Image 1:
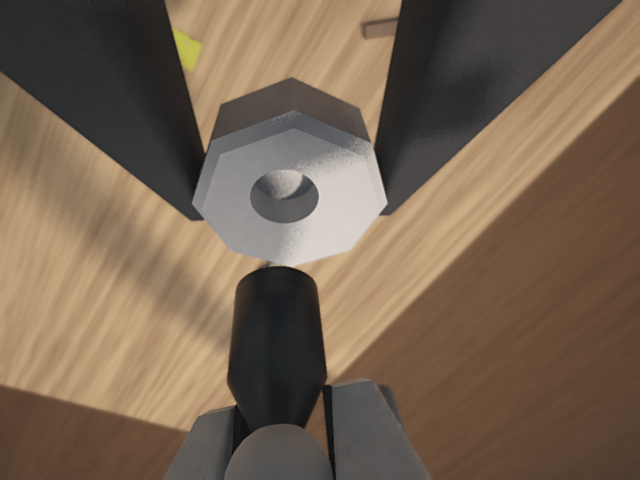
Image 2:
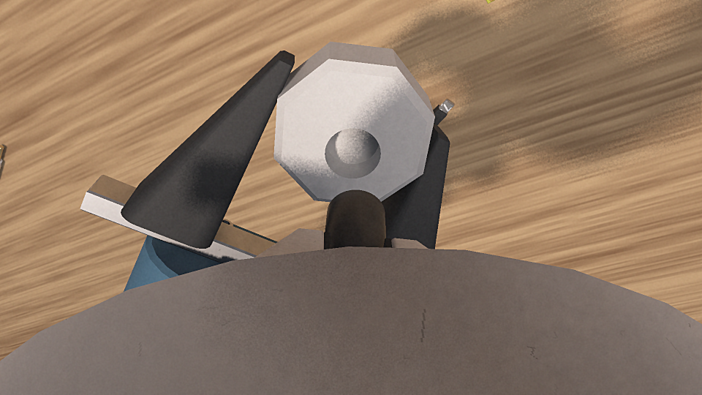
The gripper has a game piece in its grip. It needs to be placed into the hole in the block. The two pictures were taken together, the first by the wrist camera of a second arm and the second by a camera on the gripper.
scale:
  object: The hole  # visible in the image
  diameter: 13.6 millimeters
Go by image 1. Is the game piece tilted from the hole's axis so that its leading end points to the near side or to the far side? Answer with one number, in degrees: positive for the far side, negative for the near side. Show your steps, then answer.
If it were straight, the game piece would be seen about 54° from end-on
It's seen about 52° from end-on
Its rear end leans 54 - 52 = 2° to the near side, so its leading end points to the far side
So: 2
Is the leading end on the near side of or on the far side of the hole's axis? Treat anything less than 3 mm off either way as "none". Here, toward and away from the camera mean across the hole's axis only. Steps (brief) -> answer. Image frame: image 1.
Image 1: leading end at [277, 290], hole at [284, 198]
Image 2: leading end at [355, 213], hole at [352, 154]
Let g be the gap along the axis, d the offset away from image 1's camera, and s the offset to the right in image 1
s ≈ -1.4 mm
In image 1 it looks 13.6 mm out along the axis: 0.63 g + 0.77 d + 0.01 s = 13.6
In image 2 it looks 12.3 mm out along the axis: 0.45 g - 0.77 d - 0.46 s = 12.3
Solving: g = 23.4 mm, d = -1.5 mm
So: none
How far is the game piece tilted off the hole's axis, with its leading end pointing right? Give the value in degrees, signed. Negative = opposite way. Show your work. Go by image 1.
Leading end at [277, 290]
20 mm back along its center line: [278, 437]
If it were straight, that would be at [276, 439]
The difference has a component of 1.9 px right
At about 9.27 px/mm, that's 1.9 / 9.27 = 0.2 mm
Its rear end leans asin(0.2 / 20) = 1° that way, so its leading end points left
So: -1
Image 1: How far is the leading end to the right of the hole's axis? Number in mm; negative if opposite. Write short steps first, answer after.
Leading end at [277, 290], hole at [284, 198]
Gap along the axis ≈ 23.4 mm
Pushed straight in, it lands at [277, 192]
Its miss has a component of 7.3 px left
Scale that way ≈ 5.13 px/mm
Offset = 7.3 / 5.13 = 1.4 mm
So: -1.4
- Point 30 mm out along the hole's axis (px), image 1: [287, 335]
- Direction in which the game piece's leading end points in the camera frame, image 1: [-0.09, -0.69, 0.72]
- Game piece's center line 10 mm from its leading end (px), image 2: [355, 241]
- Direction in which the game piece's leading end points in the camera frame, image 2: [0.02, -0.53, 0.85]
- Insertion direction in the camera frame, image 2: [-0.01, -0.51, 0.86]
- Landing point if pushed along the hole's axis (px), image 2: [354, 161]
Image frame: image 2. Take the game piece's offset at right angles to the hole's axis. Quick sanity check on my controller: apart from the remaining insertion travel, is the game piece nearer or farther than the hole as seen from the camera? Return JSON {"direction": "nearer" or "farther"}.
{"direction": "farther"}
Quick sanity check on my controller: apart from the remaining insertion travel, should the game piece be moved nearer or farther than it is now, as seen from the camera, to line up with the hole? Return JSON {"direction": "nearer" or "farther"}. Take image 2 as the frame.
{"direction": "nearer"}
